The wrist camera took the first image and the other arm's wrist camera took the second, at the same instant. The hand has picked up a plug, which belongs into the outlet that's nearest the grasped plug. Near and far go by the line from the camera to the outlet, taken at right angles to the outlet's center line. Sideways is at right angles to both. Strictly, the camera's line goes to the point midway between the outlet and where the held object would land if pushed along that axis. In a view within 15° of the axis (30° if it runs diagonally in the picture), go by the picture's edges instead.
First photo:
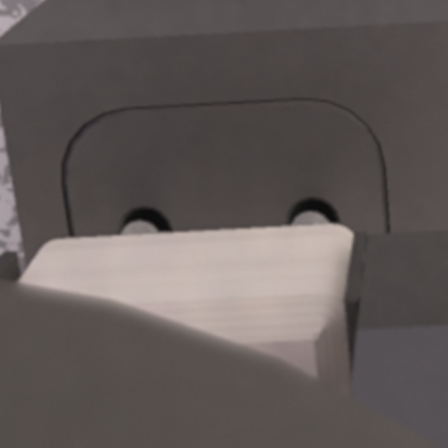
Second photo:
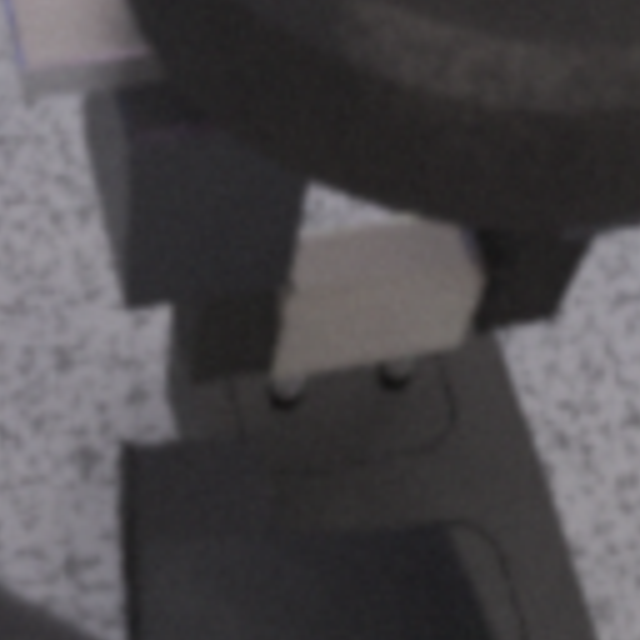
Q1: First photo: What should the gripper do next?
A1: It's lined up and straight, so push it straight in.
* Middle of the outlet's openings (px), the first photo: [229, 227]
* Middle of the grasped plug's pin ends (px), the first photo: [226, 233]
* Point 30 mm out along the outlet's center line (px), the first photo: [188, 336]
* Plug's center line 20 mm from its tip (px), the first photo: [200, 303]
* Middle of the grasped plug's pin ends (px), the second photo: [341, 377]
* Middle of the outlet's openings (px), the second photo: [339, 385]
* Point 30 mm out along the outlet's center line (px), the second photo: [365, 293]
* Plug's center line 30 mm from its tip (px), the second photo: [367, 283]
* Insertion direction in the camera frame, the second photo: [-0.05, 0.42, 0.91]
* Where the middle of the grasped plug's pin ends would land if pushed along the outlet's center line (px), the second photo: [339, 384]
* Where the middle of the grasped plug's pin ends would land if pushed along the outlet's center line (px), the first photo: [229, 225]
